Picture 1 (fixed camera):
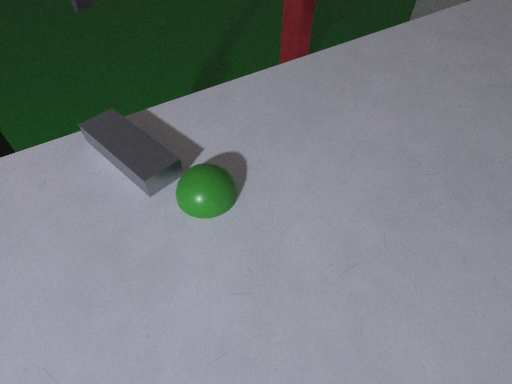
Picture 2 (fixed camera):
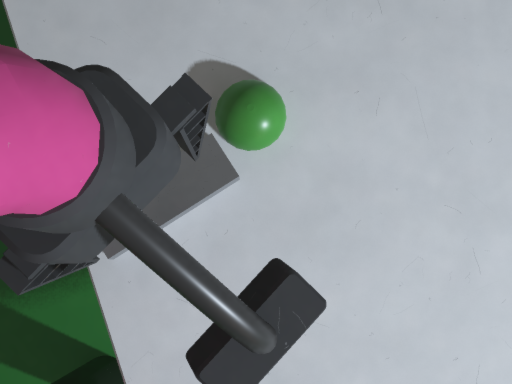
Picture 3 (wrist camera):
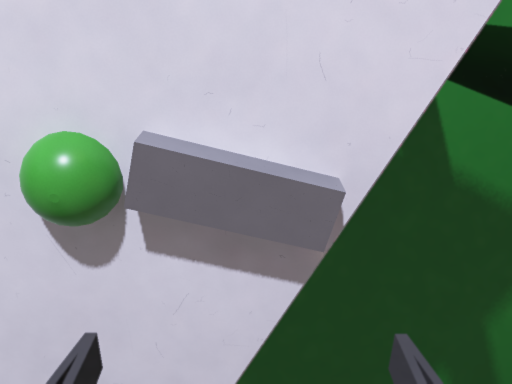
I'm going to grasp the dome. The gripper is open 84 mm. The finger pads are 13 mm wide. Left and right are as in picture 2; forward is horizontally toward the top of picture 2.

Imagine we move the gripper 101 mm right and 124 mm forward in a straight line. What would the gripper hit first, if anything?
Nothing
